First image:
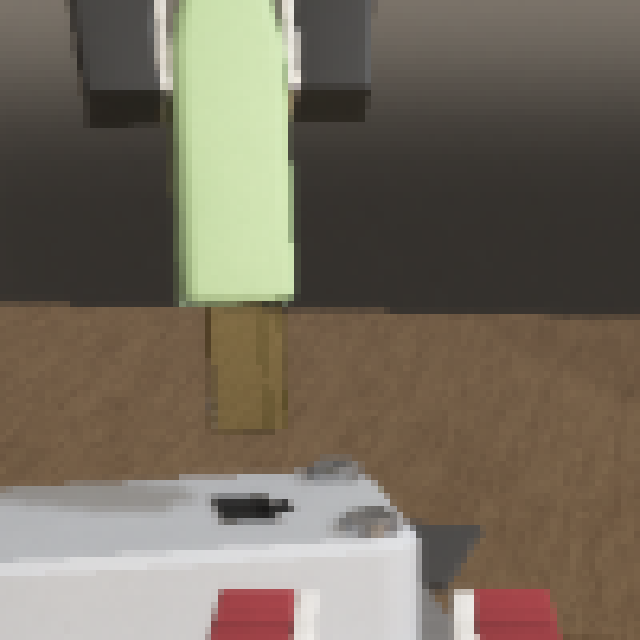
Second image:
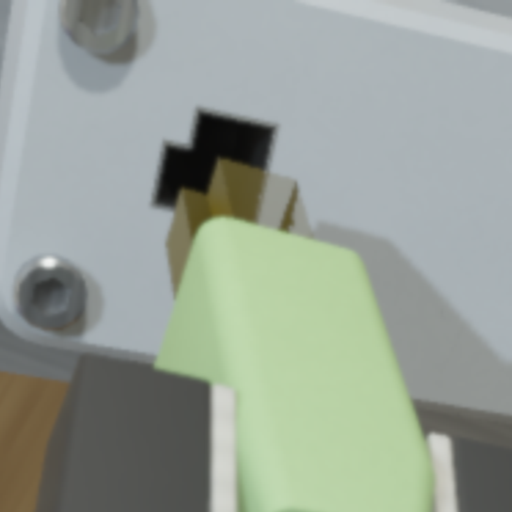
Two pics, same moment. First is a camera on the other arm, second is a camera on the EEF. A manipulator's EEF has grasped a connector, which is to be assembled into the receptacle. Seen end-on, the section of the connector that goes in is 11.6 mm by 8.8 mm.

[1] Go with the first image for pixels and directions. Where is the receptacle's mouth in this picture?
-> x=244, y=508
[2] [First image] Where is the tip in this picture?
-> x=240, y=431
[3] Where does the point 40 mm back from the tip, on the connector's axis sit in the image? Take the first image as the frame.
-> x=225, y=87
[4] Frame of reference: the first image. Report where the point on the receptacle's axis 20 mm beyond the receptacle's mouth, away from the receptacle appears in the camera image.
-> x=239, y=344
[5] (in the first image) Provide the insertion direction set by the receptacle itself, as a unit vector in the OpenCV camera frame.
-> [0.01, 0.94, 0.35]
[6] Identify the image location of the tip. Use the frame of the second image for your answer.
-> x=236, y=231
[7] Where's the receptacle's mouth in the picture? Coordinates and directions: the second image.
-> x=222, y=186
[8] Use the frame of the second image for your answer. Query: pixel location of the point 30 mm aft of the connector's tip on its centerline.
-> x=281, y=425
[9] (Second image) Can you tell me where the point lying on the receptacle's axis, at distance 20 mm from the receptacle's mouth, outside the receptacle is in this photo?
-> x=262, y=249
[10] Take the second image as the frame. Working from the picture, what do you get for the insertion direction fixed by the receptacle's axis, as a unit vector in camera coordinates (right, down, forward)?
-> [-0.22, -0.48, 0.85]
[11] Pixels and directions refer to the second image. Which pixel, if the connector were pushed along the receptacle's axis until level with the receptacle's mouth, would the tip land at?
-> x=219, y=203
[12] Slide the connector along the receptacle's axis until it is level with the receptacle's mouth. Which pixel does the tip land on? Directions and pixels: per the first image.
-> x=242, y=505
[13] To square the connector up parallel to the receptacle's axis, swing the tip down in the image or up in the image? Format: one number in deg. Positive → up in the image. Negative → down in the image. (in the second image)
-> -11
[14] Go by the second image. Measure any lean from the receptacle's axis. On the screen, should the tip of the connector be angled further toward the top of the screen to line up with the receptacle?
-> No
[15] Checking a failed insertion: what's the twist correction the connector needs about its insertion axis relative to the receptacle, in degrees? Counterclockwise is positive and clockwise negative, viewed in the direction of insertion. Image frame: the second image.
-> 3°
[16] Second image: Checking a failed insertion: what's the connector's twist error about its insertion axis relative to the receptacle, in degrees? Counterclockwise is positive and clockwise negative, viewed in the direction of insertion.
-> -3°
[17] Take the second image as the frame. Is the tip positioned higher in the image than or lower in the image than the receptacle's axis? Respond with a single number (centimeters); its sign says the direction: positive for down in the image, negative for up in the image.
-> 0.14
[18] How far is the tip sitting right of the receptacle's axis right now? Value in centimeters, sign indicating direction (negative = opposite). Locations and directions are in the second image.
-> -0.03
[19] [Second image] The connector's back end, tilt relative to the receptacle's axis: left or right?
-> Left
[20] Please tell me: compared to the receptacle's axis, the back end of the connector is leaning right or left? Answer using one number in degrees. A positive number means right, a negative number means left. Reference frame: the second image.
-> -4
